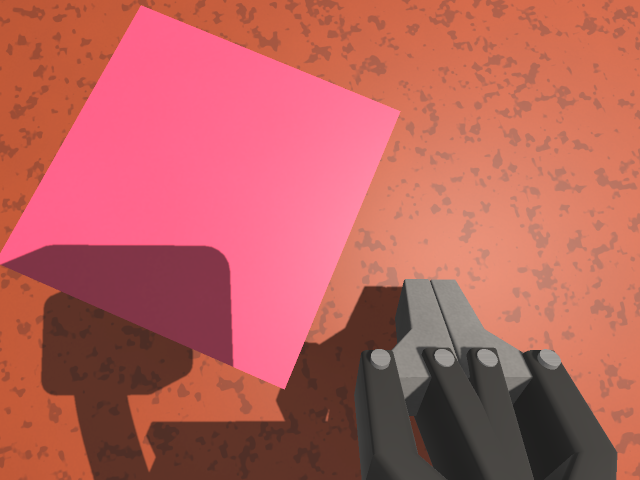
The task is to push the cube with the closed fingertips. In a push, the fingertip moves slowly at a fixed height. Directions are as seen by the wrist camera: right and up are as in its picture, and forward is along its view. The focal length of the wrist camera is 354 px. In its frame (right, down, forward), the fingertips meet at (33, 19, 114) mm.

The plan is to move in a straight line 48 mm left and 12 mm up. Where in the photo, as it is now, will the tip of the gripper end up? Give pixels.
(276, 262)

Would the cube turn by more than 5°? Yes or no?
Yes

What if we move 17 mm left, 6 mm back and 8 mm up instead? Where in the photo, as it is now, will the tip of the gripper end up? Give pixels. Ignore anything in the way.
(372, 276)

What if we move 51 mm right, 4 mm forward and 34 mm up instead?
(571, 195)
